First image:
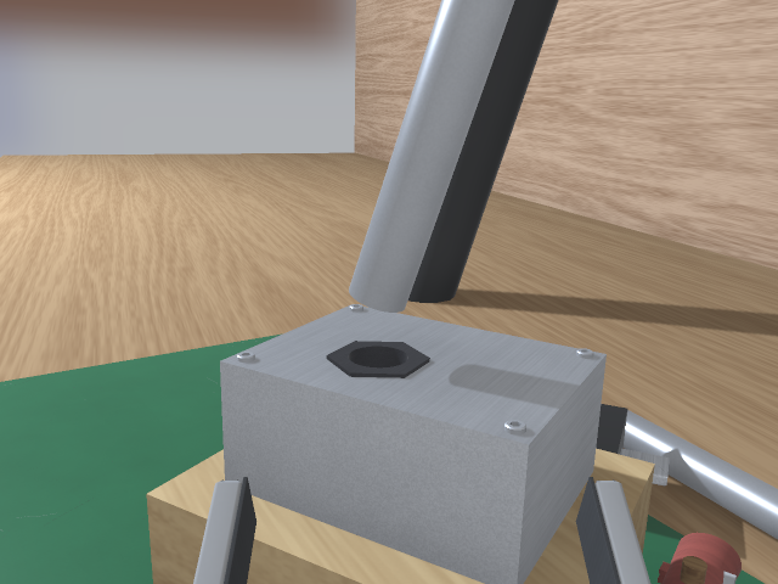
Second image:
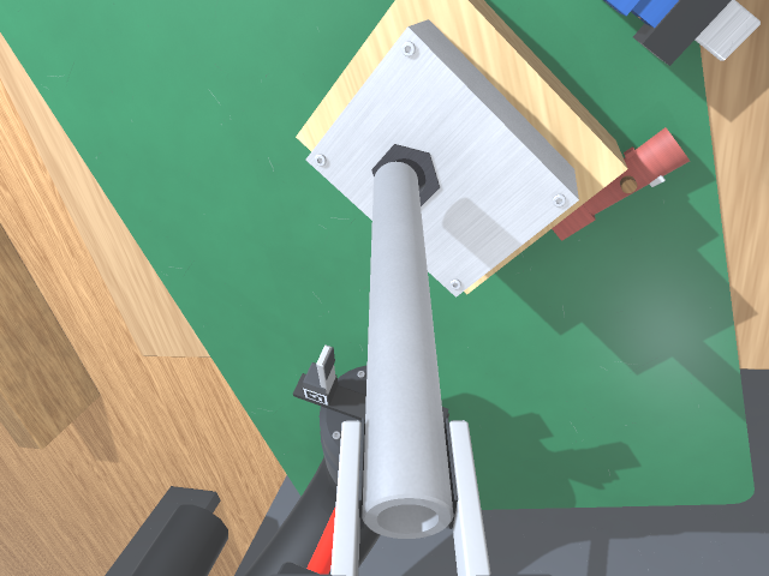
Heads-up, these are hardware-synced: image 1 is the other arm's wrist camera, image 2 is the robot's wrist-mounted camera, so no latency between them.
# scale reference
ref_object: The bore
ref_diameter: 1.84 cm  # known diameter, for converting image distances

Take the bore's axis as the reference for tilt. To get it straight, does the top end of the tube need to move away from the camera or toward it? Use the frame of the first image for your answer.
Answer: Away
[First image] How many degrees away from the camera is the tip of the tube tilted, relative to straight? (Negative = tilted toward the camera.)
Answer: 6°
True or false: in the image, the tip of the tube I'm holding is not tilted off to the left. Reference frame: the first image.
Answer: False
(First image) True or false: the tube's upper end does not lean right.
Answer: false
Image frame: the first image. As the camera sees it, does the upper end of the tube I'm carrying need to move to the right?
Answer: No
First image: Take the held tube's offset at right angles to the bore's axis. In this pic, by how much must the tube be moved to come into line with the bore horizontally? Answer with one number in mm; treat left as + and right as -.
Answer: -0.8 mm
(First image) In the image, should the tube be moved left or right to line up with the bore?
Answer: Right
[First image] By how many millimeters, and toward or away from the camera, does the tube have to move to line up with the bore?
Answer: 4.5 mm toward the camera.
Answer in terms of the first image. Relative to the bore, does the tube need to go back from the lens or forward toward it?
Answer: Forward toward the lens, 4.5 mm.
